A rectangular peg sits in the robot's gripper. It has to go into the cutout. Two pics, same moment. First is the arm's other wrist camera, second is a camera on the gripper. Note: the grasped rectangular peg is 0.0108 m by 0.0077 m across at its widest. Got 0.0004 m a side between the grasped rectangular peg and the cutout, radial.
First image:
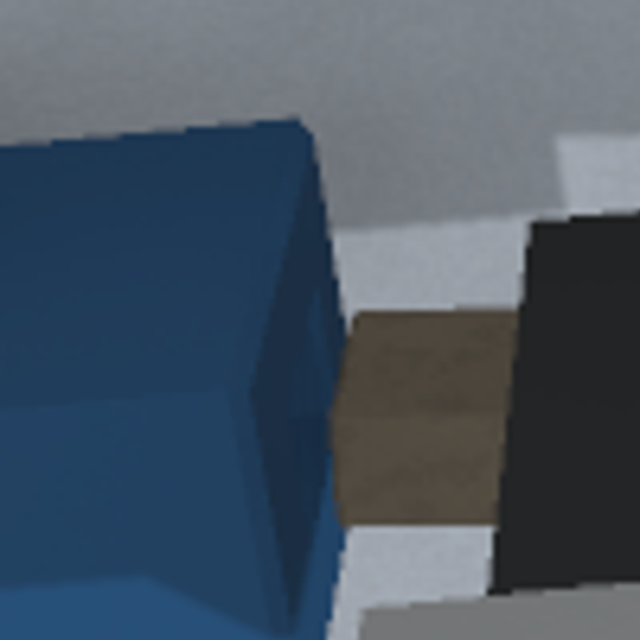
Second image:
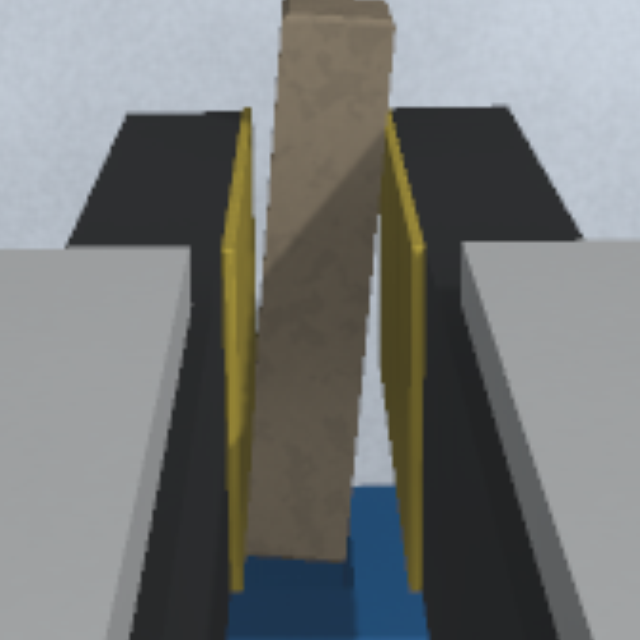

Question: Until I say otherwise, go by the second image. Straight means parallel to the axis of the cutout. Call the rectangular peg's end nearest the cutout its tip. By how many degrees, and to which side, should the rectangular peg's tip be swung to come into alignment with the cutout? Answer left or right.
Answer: 5 degrees, right
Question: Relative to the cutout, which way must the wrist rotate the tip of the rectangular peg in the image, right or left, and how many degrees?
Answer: Right, 5 degrees
